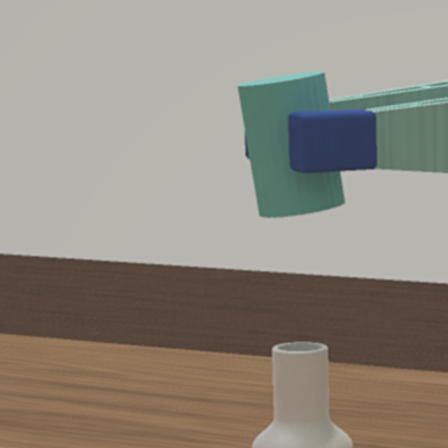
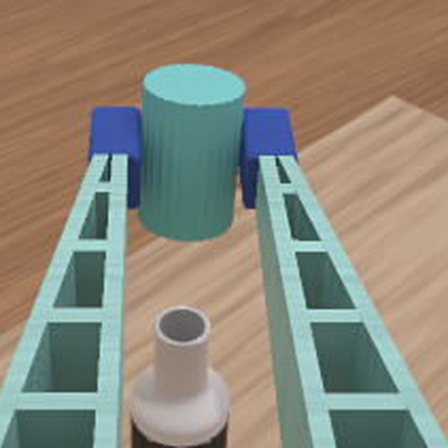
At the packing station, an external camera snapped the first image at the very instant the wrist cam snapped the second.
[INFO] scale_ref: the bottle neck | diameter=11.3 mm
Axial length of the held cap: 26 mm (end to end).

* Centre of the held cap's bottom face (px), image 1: [302, 209]
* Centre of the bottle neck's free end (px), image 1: [300, 347]
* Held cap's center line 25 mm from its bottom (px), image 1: [282, 84]
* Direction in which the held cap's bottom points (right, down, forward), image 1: [0.15, 0.96, 0.24]
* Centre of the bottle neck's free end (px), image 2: [182, 325]
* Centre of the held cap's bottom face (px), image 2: [185, 216]
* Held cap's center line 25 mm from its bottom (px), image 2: [193, 90]
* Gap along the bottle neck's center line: 28.2 mm
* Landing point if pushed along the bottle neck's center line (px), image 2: [181, 329]
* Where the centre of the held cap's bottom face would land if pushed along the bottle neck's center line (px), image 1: [305, 347]

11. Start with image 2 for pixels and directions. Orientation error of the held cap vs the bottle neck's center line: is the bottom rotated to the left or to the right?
Left

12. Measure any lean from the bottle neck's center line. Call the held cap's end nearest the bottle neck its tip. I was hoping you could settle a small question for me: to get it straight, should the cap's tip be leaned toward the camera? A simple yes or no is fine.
No

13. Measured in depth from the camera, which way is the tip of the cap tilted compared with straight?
Toward the camera

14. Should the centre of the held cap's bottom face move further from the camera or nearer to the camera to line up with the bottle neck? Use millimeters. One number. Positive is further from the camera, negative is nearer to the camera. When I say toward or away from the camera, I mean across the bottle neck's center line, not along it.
1.2

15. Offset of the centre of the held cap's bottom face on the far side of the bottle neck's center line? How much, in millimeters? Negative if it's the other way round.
-1.2

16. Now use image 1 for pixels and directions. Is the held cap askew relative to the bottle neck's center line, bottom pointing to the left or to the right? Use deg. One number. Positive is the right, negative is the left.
8

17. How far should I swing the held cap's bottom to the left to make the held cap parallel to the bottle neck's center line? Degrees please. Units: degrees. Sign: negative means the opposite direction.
8
